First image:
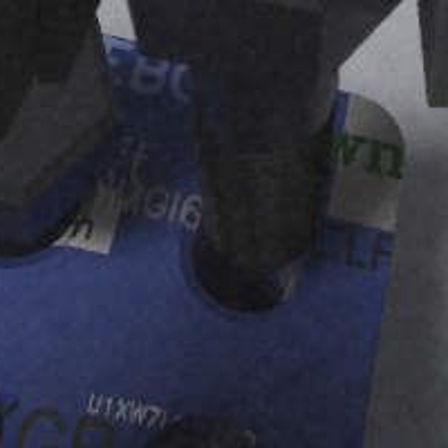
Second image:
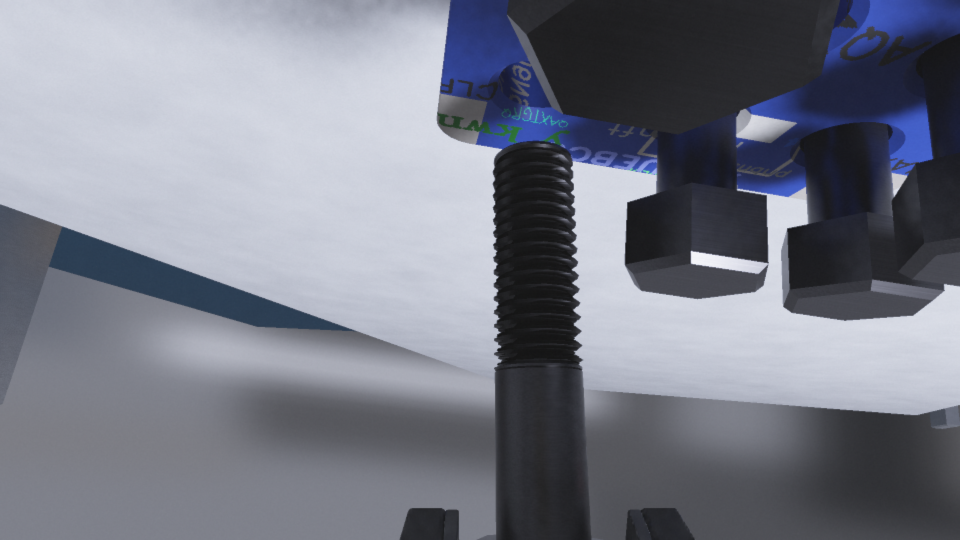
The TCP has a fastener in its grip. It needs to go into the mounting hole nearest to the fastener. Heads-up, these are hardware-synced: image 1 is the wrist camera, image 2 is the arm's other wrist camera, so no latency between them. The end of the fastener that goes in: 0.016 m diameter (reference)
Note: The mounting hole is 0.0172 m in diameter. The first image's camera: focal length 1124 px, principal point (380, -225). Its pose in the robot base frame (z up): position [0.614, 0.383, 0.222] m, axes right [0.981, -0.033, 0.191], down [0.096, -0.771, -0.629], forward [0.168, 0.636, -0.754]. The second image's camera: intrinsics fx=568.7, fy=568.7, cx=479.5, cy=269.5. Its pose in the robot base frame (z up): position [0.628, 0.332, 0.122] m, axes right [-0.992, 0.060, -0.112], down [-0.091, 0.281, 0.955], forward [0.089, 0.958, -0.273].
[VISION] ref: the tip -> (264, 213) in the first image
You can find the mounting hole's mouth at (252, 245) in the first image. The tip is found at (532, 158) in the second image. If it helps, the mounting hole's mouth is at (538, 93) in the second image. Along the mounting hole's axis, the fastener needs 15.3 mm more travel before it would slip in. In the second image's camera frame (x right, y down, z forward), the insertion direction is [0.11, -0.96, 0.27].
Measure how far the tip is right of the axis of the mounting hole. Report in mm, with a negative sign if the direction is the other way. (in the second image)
0

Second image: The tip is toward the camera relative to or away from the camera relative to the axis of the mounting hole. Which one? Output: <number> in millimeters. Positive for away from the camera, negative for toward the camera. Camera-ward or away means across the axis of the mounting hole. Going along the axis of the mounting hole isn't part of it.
0

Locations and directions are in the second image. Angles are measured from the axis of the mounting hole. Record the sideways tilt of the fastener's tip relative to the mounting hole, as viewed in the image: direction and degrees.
Left, 6°

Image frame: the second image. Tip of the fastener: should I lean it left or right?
Right.
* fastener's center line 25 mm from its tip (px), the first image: (264, 141)
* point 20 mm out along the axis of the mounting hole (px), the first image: (268, 197)
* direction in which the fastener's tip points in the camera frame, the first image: [-0.08, 0.63, 0.77]
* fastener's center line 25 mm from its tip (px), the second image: (535, 280)
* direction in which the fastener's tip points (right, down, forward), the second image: [0.00, -0.96, 0.28]
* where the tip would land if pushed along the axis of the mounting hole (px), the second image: (538, 91)
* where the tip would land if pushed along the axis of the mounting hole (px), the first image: (252, 248)
